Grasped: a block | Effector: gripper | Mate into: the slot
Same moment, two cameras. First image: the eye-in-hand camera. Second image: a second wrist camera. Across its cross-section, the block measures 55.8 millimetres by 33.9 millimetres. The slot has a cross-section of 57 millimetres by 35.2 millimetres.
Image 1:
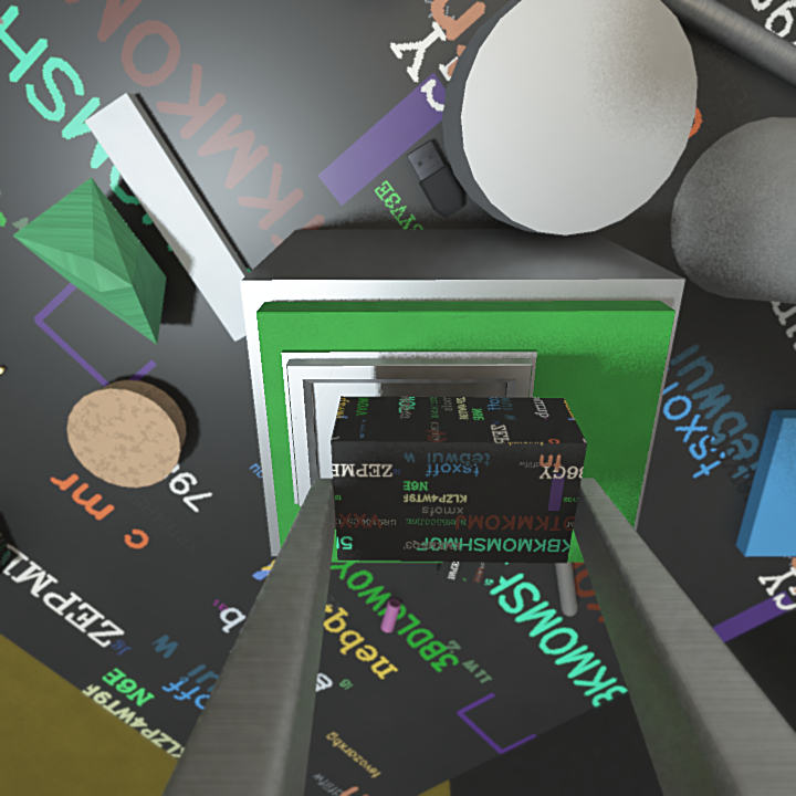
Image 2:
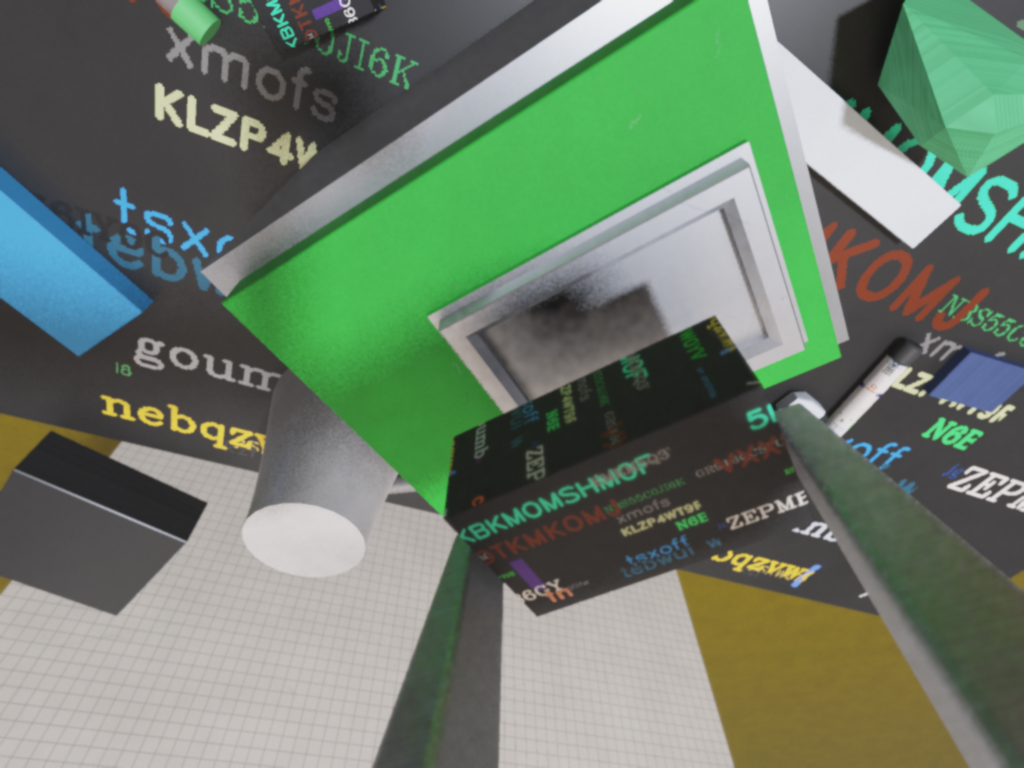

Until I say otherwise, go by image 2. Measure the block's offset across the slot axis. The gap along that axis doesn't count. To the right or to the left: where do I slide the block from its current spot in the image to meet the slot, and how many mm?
To the right, 8.9 mm
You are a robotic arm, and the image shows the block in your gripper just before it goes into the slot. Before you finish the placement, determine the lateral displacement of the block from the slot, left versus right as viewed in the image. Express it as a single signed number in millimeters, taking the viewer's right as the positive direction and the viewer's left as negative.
-8.9 mm
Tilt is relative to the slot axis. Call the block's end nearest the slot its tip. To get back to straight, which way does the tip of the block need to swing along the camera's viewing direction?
Toward the camera
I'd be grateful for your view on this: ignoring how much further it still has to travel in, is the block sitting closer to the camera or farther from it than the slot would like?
farther
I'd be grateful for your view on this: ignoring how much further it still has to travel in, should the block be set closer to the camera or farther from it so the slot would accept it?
closer
